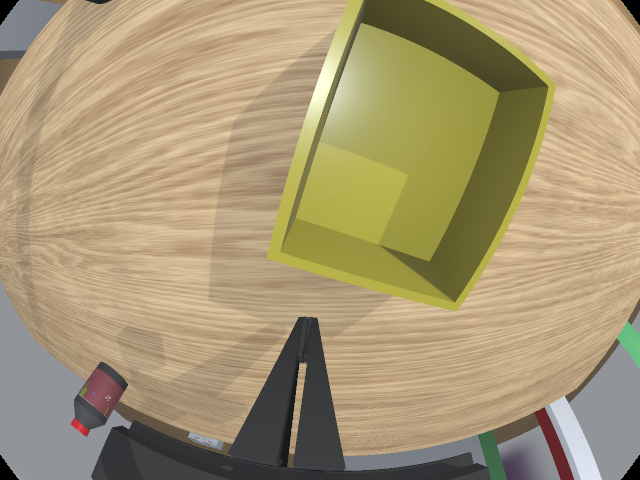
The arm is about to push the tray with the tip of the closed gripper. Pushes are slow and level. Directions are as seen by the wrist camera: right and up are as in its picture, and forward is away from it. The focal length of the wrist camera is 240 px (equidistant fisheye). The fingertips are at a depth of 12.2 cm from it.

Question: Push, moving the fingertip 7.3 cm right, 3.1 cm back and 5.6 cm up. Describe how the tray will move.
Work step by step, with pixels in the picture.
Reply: The push goes from (308, 321) to (469, 210).
In the picture, it goes mostly right.
The center of mass is at (414, 147).
The push's line passes below the center of mass.
Pushing right, below the center of mass, turns it counterclockwise.
Answer: It slides, and turns counterclockwise by about 35° (seen from above).
